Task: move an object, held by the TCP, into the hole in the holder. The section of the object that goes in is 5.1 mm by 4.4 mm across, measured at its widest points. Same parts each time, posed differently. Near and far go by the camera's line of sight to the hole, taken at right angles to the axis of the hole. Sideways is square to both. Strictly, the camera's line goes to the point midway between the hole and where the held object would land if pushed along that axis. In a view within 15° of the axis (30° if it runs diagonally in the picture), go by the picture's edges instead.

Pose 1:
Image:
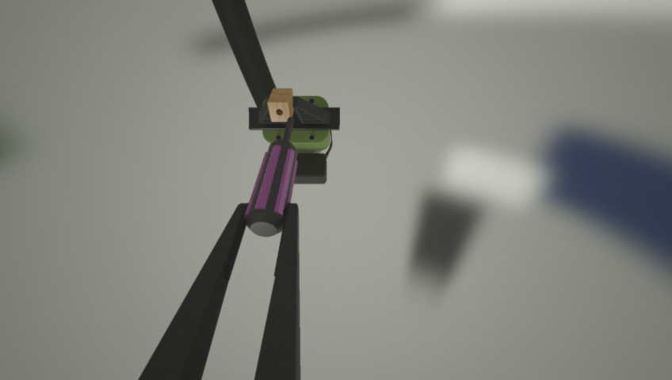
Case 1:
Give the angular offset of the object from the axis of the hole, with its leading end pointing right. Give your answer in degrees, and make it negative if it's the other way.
0

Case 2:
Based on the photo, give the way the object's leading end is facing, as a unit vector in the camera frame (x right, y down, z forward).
[0.00, -0.72, 0.69]

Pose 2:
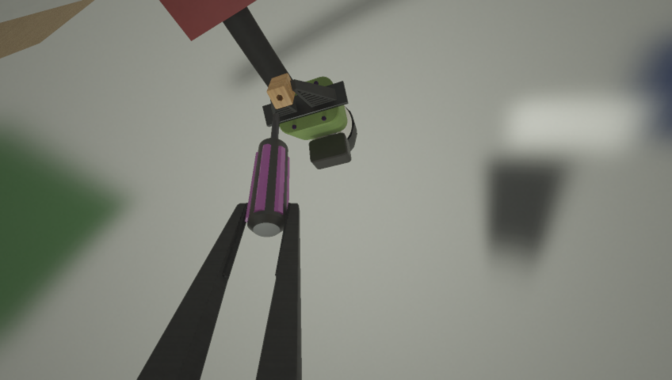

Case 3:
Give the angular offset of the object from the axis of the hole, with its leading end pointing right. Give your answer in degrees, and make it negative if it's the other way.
-6

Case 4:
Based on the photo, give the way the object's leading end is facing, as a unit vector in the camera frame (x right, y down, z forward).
[-0.11, -0.75, 0.65]

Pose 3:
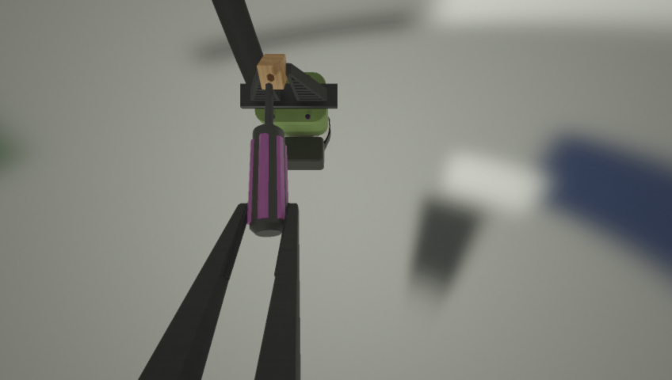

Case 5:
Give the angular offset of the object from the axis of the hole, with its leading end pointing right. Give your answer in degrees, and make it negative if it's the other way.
-17

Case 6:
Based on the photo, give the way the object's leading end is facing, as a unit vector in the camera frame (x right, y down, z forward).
[-0.11, -0.91, 0.41]

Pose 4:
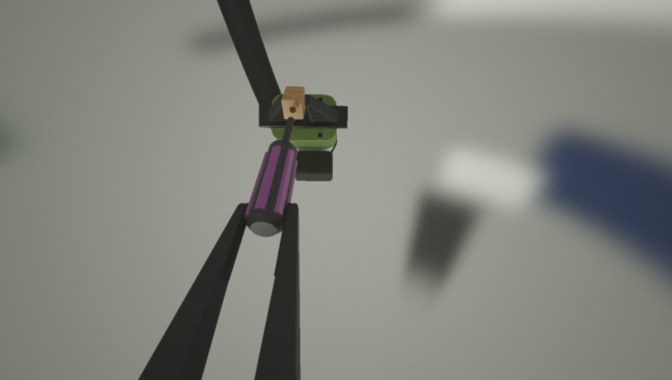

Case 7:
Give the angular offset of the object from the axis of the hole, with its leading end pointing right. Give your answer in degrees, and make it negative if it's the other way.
0

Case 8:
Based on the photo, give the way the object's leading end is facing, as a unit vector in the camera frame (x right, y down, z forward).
[0.00, -0.72, 0.69]

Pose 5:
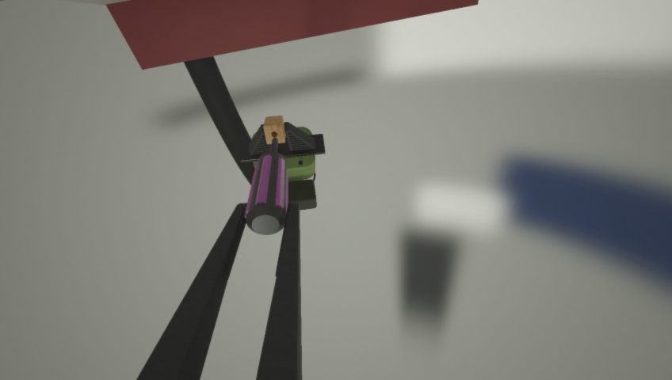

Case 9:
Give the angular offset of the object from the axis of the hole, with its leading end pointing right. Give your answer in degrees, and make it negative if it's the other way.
0

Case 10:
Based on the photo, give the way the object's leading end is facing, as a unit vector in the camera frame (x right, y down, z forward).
[-0.16, -0.56, 0.81]

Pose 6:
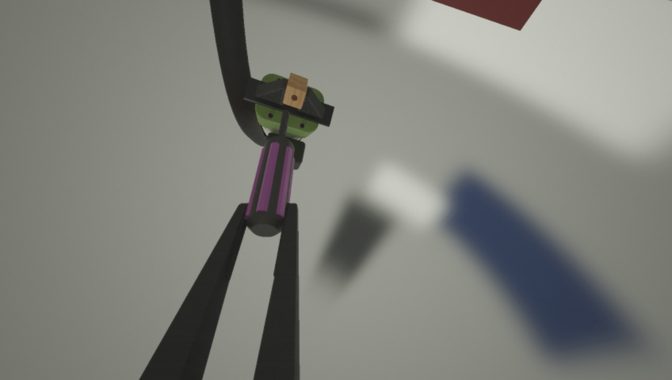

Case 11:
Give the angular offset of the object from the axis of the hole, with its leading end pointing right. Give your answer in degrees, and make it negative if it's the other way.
-2

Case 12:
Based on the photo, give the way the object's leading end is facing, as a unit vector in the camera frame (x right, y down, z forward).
[-0.03, -0.77, 0.64]

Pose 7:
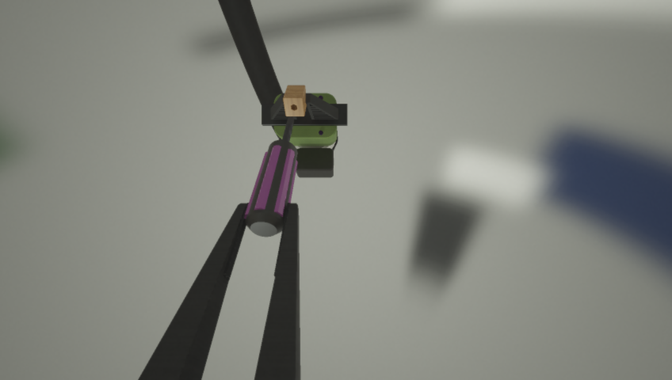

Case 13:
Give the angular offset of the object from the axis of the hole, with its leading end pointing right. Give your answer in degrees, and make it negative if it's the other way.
0

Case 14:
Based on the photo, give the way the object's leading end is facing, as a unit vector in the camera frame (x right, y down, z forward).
[0.00, -0.72, 0.69]

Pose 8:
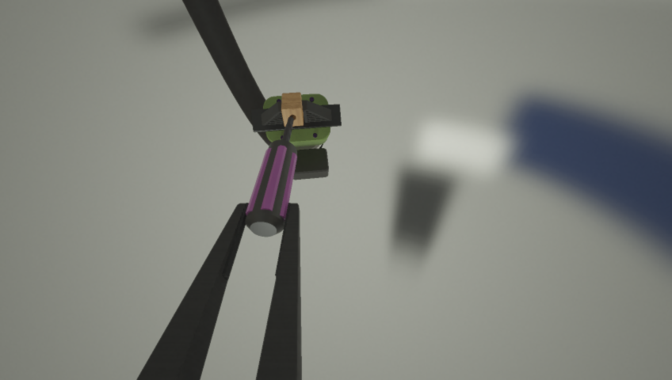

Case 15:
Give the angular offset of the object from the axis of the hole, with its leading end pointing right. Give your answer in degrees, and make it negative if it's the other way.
8

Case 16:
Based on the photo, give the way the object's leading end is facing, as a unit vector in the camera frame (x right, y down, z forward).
[0.00, -0.72, 0.69]
